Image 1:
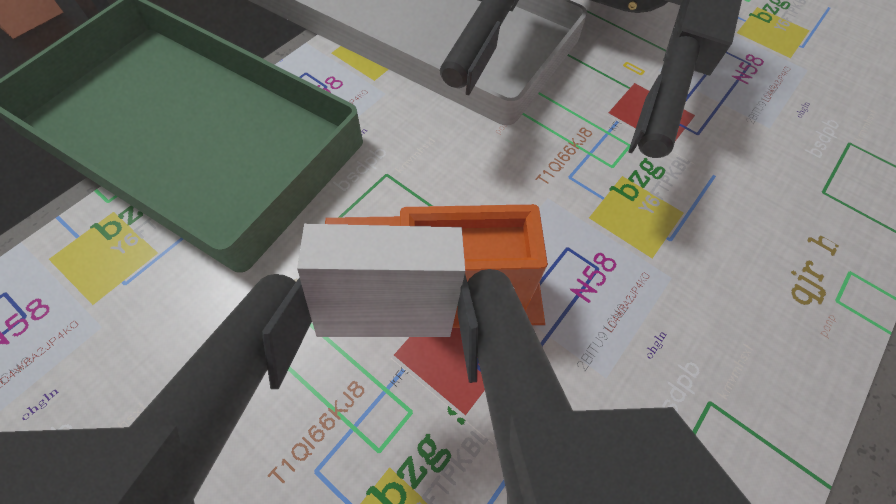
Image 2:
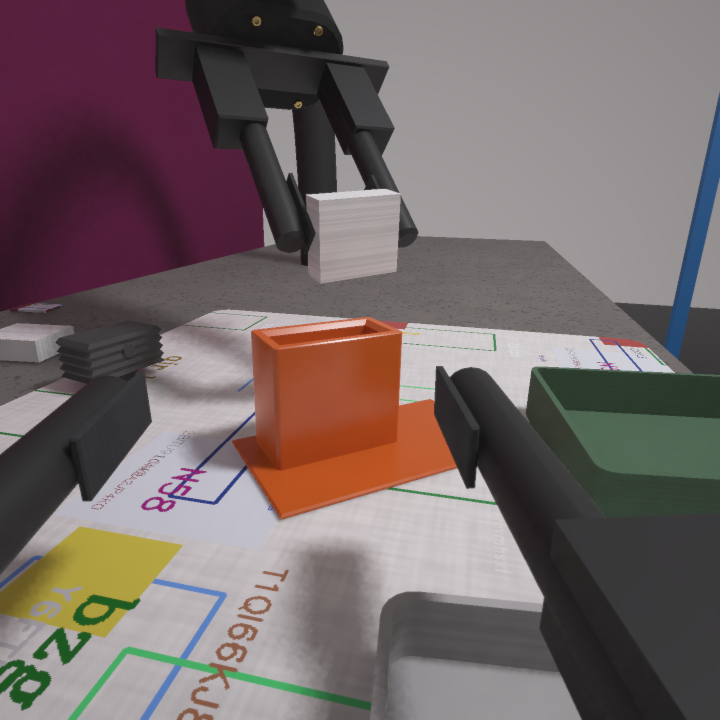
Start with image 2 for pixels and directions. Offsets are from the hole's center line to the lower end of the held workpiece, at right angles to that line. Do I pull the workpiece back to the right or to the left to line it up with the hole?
left
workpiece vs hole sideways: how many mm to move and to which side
11 mm, left
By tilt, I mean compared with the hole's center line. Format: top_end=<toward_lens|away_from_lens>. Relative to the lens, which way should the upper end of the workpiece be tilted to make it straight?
top_end=away_from_lens
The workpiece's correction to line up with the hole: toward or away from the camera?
Toward
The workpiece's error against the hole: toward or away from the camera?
Away
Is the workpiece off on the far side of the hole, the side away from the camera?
Yes
